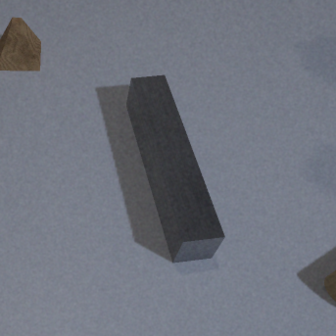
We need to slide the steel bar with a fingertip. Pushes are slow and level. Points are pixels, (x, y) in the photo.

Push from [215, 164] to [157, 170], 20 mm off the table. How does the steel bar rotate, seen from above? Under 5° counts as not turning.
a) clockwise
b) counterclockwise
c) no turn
a
